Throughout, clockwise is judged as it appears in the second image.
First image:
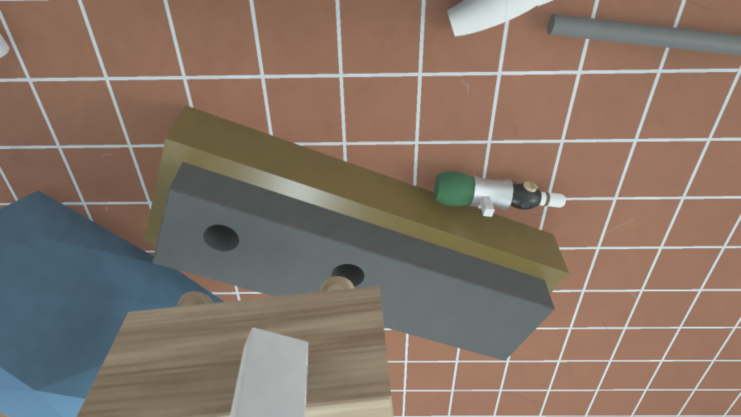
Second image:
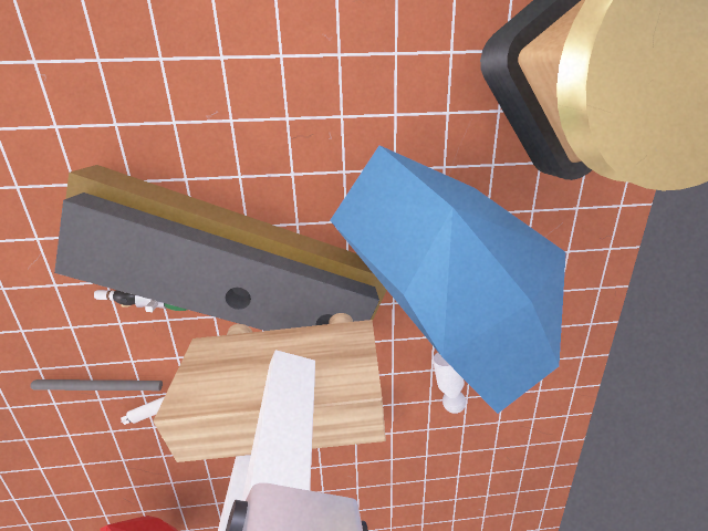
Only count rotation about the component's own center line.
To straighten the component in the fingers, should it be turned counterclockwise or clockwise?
Clockwise
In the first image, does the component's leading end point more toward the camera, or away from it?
Away
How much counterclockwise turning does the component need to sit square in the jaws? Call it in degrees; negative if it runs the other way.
-28.1
